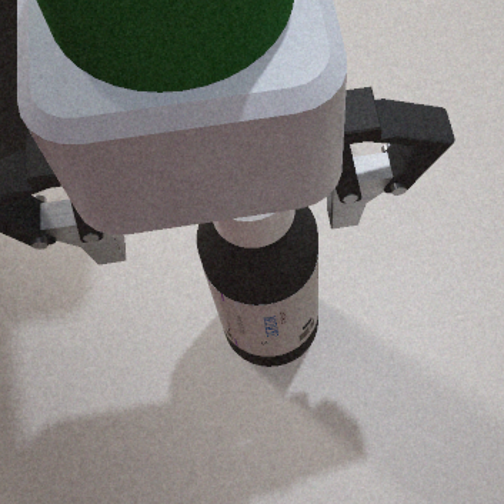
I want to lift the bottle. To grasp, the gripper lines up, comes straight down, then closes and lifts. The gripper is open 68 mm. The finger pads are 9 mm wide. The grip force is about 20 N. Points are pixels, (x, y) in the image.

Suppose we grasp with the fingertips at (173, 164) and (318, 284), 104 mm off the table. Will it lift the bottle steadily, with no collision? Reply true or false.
true
